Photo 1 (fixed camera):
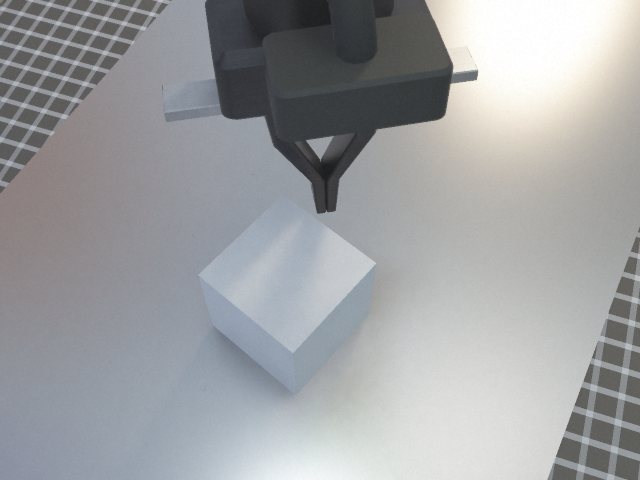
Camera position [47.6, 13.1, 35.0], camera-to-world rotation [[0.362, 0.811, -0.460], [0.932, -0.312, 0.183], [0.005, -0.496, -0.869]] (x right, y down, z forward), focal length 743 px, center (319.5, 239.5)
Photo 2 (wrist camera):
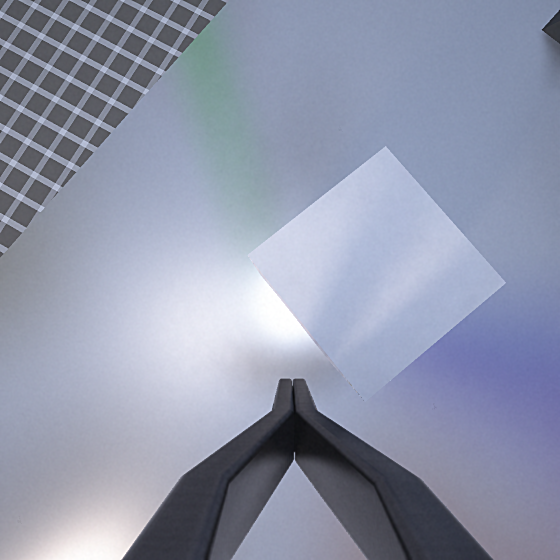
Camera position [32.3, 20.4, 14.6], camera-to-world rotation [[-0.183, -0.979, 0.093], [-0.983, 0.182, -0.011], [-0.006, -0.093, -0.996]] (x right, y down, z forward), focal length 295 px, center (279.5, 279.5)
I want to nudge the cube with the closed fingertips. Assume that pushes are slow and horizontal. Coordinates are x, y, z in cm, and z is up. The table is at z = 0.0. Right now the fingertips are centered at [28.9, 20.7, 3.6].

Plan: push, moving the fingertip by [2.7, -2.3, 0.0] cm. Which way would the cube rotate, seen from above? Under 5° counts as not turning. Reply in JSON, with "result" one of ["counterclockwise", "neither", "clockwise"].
{"result": "neither"}
